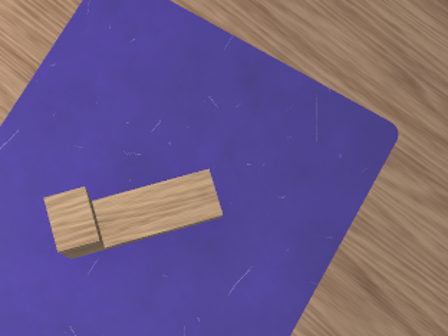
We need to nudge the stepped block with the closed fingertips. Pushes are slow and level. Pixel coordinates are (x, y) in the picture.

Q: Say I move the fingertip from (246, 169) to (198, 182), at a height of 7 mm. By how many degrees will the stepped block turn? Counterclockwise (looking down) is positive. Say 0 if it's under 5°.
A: 0
